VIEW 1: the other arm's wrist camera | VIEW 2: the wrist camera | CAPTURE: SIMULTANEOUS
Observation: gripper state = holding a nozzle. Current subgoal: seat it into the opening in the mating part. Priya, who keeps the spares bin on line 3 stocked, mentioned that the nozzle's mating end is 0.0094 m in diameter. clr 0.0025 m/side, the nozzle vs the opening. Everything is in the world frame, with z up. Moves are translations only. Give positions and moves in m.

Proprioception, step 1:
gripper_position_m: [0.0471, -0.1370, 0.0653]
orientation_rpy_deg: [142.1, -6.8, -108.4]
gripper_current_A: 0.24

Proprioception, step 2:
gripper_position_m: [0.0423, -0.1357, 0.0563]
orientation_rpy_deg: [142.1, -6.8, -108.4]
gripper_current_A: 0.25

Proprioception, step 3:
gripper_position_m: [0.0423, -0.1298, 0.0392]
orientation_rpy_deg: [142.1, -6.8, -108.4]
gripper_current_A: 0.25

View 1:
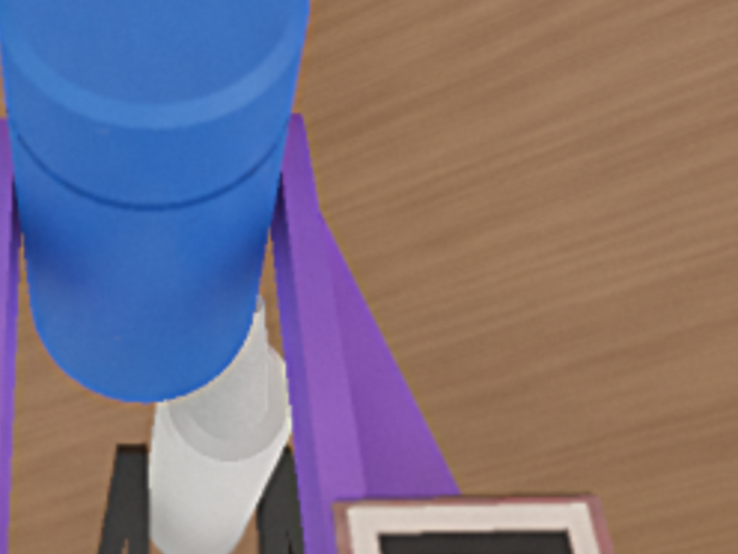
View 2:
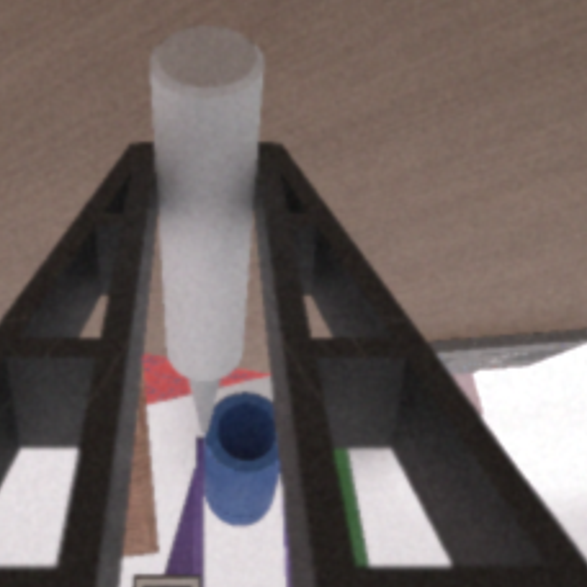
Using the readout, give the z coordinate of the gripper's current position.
0.0392 m
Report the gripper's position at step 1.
[0.0471, -0.1370, 0.0653]
